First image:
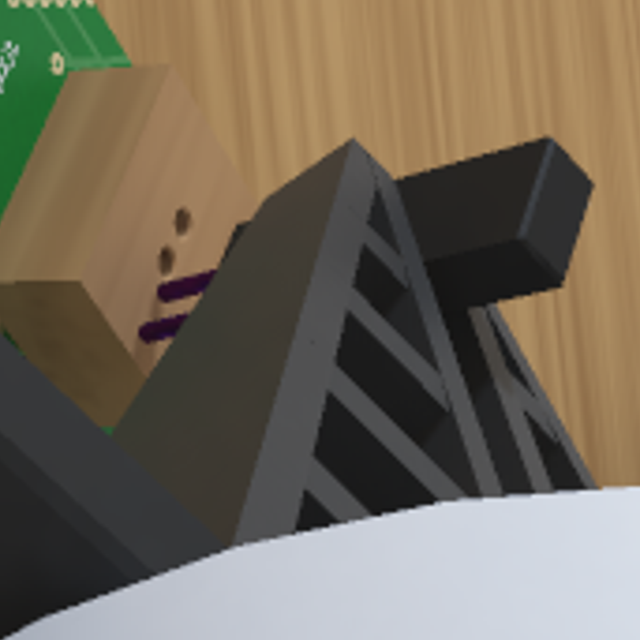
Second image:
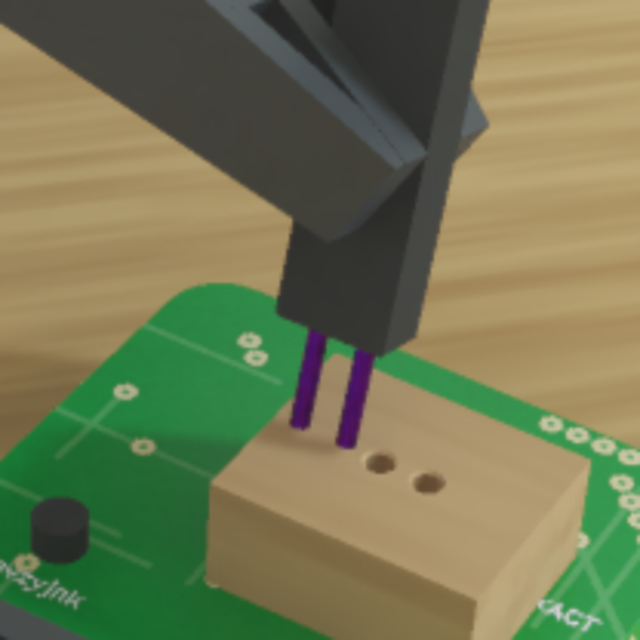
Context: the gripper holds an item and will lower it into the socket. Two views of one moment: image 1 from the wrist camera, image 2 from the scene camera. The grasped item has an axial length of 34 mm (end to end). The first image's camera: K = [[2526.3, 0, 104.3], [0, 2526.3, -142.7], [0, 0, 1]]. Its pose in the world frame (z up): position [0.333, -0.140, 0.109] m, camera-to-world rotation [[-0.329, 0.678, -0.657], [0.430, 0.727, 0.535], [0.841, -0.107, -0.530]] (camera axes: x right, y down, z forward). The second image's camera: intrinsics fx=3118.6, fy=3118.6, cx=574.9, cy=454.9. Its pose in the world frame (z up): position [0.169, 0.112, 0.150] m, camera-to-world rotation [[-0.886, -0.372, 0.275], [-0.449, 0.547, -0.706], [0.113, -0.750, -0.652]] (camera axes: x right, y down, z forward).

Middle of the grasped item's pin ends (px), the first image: [155, 313]
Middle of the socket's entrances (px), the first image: [175, 243]
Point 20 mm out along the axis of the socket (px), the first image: [438, 235]
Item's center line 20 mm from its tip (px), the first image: [375, 256]
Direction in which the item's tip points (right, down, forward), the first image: [-0.67, 0.30, 0.68]
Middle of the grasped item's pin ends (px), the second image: [322, 434]
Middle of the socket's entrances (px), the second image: [403, 471]
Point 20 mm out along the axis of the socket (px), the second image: [428, 223]
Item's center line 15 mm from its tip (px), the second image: [366, 223]
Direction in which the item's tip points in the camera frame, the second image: [-0.22, 0.88, 0.42]
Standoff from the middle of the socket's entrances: 0.04 cm
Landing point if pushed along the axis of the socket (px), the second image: [322, 439]
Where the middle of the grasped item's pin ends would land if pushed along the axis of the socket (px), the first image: [150, 313]

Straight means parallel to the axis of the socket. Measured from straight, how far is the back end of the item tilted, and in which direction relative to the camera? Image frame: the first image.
14°, toward the camera

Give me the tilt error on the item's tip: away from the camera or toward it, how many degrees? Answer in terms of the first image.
Away from the camera, 14°

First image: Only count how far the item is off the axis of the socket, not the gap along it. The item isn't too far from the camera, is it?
No, it isn't.

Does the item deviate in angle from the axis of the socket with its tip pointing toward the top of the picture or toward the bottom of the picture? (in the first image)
Down

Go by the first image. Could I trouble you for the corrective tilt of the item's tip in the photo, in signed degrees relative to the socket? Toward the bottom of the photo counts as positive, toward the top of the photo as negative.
-10°
